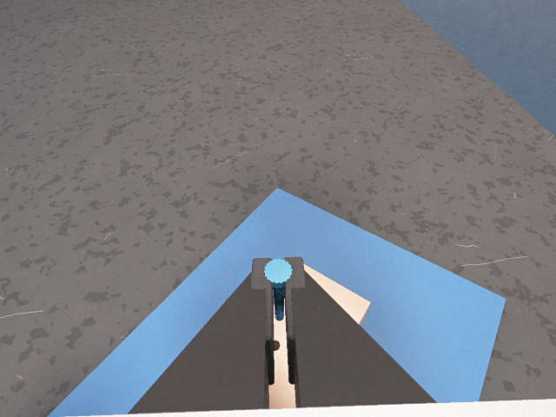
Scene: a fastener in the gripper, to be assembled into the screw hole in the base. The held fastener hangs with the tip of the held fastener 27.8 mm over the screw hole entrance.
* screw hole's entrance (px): (274,345)
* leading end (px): (279,316)
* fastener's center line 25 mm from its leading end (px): (278,275)
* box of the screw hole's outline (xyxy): [269, 339, 280, 350]
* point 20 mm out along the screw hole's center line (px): (273,323)
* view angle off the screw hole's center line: 20°
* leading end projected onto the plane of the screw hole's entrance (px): (280,348)
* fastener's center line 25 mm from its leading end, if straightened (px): (278,274)
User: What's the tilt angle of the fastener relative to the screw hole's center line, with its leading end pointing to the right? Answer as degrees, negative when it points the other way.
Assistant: 0
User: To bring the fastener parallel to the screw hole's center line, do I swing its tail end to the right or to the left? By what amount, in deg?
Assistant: 0°
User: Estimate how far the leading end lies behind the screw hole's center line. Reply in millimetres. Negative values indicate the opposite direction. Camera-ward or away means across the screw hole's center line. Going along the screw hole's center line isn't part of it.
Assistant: -1.3
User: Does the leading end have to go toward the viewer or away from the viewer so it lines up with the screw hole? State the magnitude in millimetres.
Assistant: away, 1.3 mm
